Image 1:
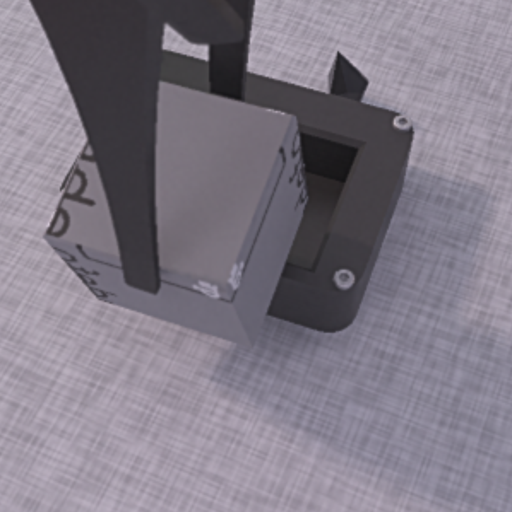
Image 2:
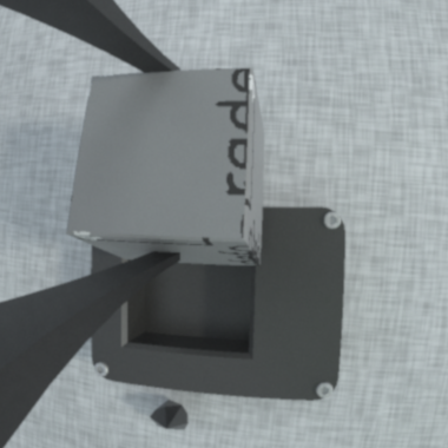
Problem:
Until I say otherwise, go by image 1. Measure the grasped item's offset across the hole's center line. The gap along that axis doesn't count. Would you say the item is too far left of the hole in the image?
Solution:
Yes
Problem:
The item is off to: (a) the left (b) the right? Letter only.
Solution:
a
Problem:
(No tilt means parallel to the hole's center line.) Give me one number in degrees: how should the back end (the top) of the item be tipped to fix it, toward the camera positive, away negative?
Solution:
-10°
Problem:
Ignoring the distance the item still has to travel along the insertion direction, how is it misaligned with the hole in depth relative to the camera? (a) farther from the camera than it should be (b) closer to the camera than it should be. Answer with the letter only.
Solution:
b
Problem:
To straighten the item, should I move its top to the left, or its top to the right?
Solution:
Top to the right
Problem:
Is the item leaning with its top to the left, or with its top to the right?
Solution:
Top to the left
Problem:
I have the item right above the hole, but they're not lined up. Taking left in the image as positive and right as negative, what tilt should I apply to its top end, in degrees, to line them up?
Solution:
-7°
